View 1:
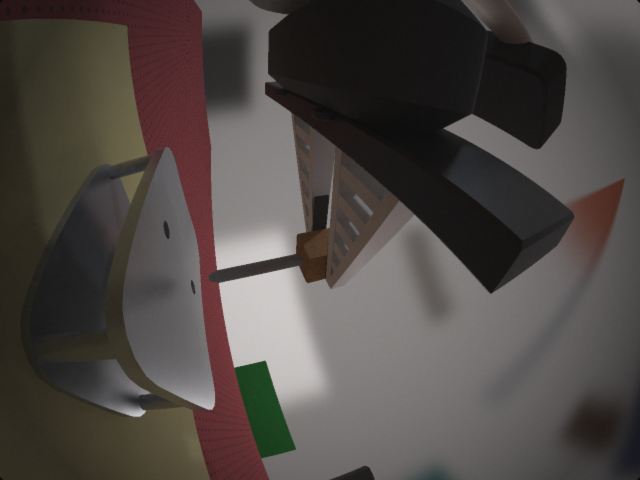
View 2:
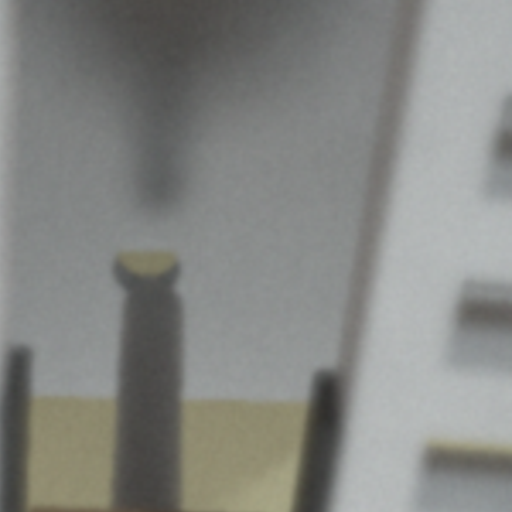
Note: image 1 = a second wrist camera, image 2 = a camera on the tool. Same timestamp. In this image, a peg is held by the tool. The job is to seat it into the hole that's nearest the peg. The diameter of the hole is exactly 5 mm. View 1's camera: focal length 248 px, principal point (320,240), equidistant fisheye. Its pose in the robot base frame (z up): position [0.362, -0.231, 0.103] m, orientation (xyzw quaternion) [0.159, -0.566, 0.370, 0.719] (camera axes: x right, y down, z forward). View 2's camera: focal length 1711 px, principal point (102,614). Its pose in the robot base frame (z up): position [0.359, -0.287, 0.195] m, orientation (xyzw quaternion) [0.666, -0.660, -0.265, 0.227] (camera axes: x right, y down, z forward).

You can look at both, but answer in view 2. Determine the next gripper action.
Move the peg 1 mm to the left and 2 mm away from the viewer. Then slide it straight in.
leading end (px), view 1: (209,278)
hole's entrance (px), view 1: (193,287)
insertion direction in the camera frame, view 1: [-0.93, 0.19, -0.31]
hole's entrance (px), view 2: (146,269)
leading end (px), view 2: (153,290)
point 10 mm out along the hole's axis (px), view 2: (141,341)
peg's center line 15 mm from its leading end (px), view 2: (149,414)
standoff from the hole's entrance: 6 mm
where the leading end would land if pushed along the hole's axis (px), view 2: (156,244)
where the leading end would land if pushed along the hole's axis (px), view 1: (191,281)

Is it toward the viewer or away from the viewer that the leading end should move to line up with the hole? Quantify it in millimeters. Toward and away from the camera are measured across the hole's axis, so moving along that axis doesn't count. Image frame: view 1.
away, 1 mm

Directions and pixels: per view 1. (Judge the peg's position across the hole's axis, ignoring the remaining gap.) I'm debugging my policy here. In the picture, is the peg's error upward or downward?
Upward

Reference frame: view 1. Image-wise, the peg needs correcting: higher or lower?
Lower
